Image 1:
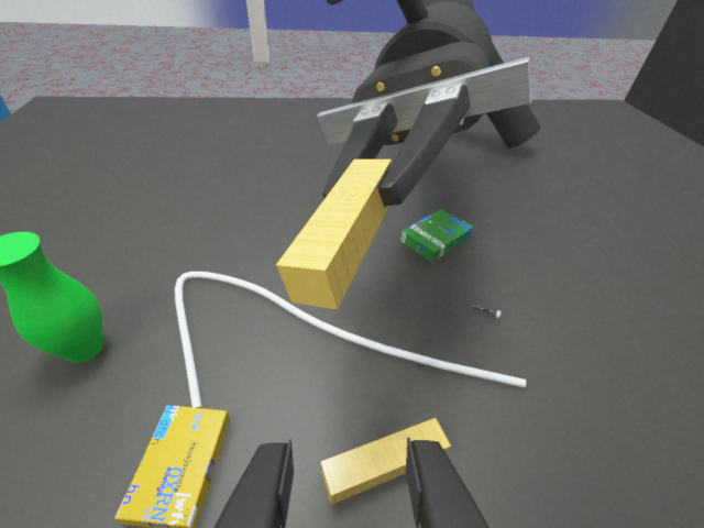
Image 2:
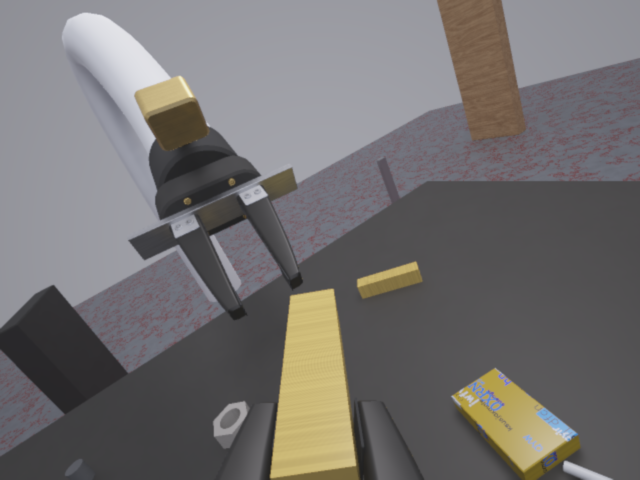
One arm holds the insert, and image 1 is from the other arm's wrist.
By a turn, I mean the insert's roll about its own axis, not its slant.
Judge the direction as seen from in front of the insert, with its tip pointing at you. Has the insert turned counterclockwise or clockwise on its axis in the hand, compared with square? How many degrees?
9° clockwise

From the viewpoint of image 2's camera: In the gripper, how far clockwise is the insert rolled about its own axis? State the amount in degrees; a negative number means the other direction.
-9

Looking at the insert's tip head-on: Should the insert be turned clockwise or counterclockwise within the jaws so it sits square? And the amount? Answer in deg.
9° counterclockwise
